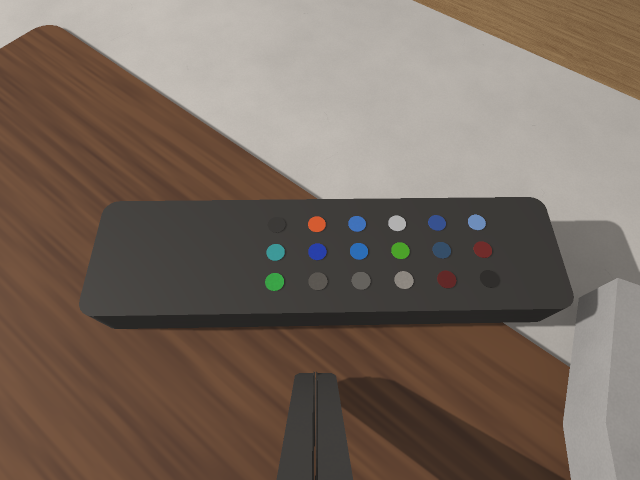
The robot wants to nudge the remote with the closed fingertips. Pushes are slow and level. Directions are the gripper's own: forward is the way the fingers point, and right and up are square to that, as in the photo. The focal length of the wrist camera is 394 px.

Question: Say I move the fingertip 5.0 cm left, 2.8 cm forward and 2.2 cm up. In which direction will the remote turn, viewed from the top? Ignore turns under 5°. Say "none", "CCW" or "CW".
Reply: CW

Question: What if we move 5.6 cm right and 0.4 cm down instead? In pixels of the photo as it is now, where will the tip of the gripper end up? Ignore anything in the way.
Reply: (468, 388)
